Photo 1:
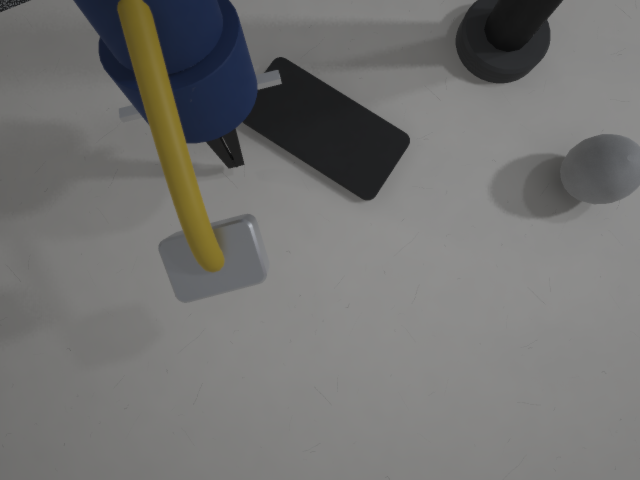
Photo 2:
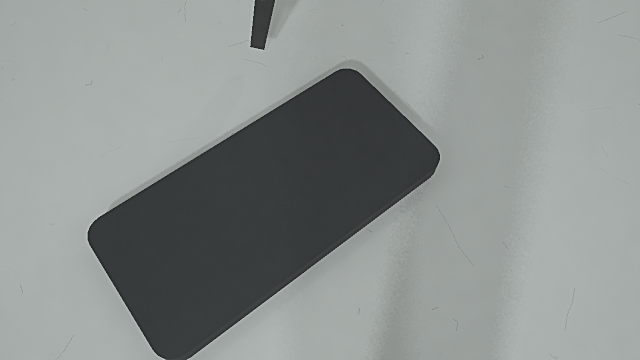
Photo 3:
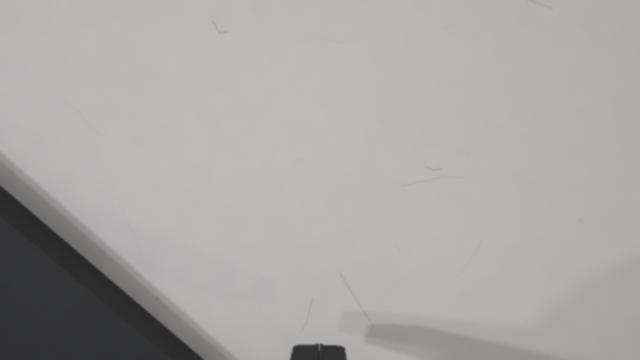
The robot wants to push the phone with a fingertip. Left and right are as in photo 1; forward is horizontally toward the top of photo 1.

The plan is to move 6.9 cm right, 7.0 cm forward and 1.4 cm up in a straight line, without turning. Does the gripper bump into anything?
No
